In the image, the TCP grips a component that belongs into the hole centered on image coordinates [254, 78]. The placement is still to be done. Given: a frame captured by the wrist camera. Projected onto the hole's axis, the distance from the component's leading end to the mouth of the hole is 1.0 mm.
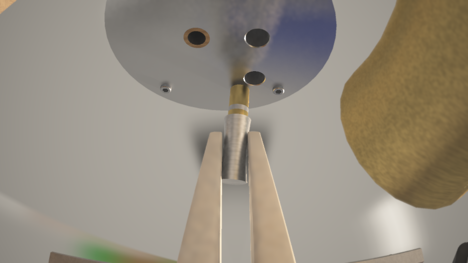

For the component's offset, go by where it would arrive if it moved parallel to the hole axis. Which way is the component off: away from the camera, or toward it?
away

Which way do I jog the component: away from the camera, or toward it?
toward

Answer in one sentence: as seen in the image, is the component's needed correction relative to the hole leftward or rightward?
Its needed correction is rightward.

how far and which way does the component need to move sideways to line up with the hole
6.6 mm right

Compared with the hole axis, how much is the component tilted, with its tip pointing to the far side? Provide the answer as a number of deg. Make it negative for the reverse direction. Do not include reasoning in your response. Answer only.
-9
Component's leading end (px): (239,89)
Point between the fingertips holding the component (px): (234,135)
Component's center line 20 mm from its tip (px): (236,129)
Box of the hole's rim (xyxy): [244, 71, 264, 85]
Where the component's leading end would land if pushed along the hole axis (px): (240,87)
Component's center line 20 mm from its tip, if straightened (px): (239,126)
